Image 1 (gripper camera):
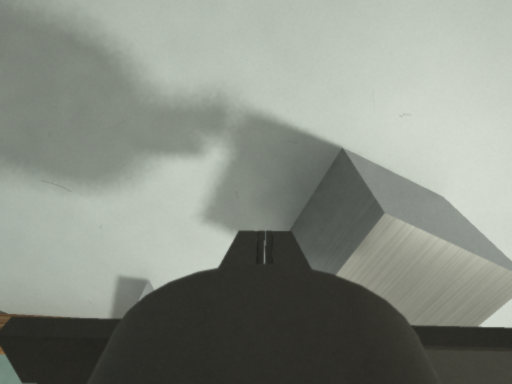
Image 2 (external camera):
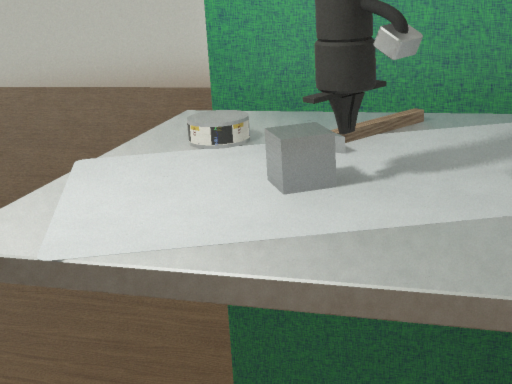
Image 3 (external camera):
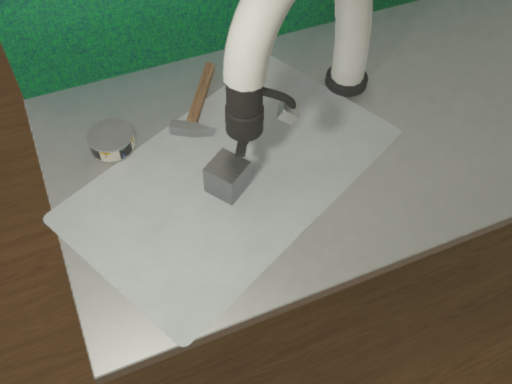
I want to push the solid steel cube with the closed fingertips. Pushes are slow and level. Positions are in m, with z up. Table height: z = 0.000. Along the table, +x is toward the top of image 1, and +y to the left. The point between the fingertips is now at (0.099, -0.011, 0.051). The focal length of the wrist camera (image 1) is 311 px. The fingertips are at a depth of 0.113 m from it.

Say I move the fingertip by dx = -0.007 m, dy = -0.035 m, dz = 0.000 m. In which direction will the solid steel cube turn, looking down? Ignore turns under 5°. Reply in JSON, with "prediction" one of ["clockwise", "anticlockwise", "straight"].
{"prediction": "clockwise"}

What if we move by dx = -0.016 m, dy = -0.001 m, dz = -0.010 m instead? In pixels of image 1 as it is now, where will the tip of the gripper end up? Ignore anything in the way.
(266, 254)

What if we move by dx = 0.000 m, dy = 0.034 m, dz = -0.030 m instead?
(190, 196)

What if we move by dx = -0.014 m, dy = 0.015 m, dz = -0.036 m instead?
(234, 216)

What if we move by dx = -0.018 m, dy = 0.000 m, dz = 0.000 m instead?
(264, 275)

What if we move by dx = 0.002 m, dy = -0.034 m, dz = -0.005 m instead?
(357, 225)

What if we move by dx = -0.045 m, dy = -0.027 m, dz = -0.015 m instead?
(320, 298)
